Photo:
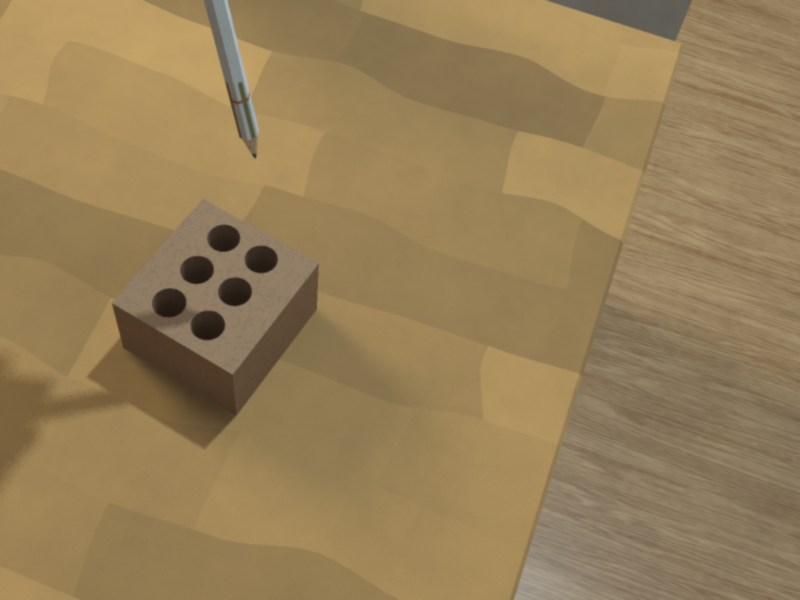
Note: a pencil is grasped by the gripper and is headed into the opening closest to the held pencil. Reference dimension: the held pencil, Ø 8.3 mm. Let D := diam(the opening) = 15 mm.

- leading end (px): (255, 158)
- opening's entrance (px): (261, 259)
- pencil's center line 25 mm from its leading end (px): (242, 105)
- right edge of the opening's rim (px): (278, 258)
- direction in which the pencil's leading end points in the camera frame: [0.11, 0.70, 0.71]
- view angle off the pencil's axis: 53.4 degrees
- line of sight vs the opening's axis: 32.7 degrees
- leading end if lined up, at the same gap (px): (257, 157)
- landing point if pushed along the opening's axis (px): (259, 260)
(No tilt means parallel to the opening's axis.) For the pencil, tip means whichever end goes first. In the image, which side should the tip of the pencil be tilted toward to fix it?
Left
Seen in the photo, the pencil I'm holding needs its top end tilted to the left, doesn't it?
No
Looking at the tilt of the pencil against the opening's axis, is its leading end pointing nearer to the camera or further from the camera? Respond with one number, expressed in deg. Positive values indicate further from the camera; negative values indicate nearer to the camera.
-15.1
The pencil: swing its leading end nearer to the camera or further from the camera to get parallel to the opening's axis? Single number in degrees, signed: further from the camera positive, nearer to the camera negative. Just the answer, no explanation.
+15.1
